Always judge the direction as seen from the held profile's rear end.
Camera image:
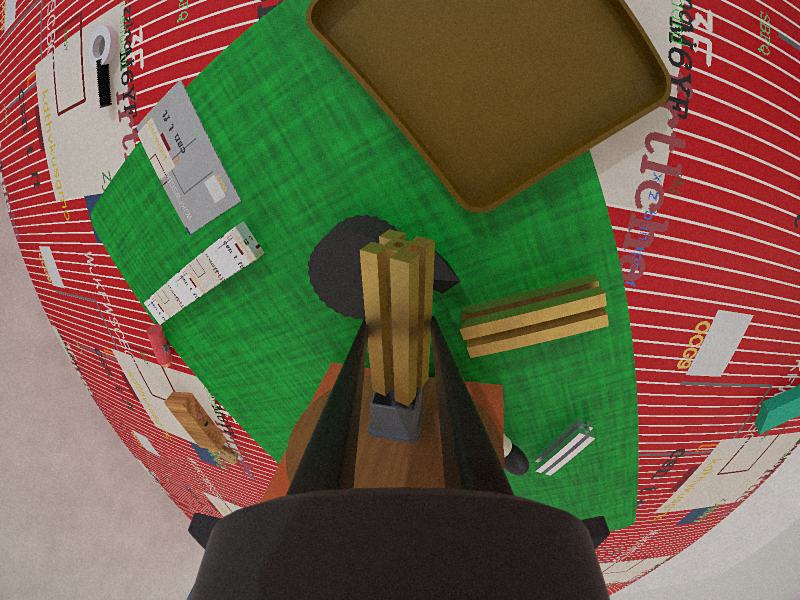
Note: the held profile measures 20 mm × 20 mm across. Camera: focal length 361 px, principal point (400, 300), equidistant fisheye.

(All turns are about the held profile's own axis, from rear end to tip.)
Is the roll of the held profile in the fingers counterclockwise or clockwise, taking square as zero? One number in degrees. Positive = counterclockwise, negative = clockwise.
-30
